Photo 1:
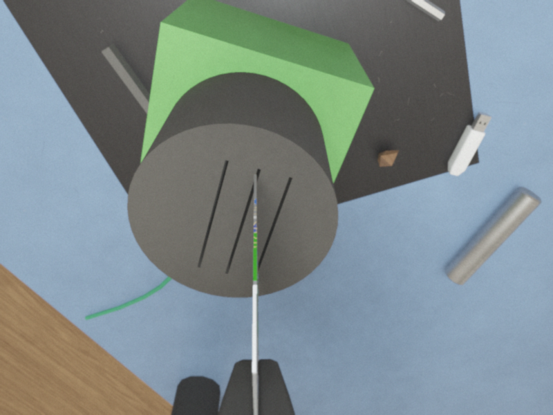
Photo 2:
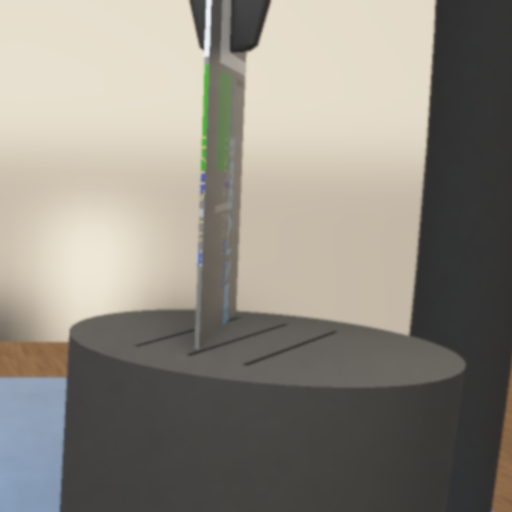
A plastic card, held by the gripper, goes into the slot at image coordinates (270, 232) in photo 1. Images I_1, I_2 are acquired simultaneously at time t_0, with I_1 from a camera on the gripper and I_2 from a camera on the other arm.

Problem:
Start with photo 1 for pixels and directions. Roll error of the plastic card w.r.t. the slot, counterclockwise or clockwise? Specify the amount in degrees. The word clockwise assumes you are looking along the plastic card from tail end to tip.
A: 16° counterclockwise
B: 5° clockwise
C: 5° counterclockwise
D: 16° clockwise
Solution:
A
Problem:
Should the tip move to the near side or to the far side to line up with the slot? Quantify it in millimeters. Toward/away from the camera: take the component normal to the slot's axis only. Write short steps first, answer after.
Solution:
Photo 1: tip at (256, 232), slot at (270, 232)
Photo 2: tip at (217, 329), slot at (192, 330)
Let g be the gap along the axis, d the offset away from photo 1's camera, and s the offset to the right in photo 1
s ≈ -5.9 mm
In photo 1 it looks -0.1 mm out along the axis: 0.6 g + 0.8 d + 0.02 s = -0.1
In photo 2 it looks 0.7 mm out along the axis: 0.98 g + 0.17 d + 0.04 s = 0.7
Solving: g = 1.1 mm, d = -0.8 mm
Answer: far side, 0.8 mm
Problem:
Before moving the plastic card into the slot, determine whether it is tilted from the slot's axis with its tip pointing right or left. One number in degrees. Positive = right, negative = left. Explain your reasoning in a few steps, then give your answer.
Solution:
Tip at (256, 232)
50 mm back along its center line: (256, 327)
If it were straight, that would be at (249, 327)
The difference has a component of 7.1 px right
At about 3.21 px/mm, that's 7.1 / 3.21 = 2.2 mm
Its tail end leans asin(2.2 / 50) = 3° that way, so its tip points left
Answer: -3
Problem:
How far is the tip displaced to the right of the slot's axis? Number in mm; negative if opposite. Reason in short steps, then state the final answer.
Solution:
Tip at (256, 232), slot at (270, 232)
Gap along the axis ≈ 1.1 mm
Pushed straight in, it lands at (256, 230)
Its miss has a component of 14.4 px left
Scale that way ≈ 2.43 px/mm
Offset = 14.4 / 2.43 = 5.9 mm
Answer: -5.9
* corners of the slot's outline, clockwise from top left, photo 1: (288, 179), (291, 180), (255, 278), (252, 277)
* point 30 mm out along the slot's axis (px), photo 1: (269, 283)
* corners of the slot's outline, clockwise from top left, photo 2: (135, 345), (236, 317), (241, 318), (140, 346)
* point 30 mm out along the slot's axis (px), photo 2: (202, 204)
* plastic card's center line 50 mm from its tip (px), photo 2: (225, 111)
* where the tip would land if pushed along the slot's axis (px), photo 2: (217, 333)
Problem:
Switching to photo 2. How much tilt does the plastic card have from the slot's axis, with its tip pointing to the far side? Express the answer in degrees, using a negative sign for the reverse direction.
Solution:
0
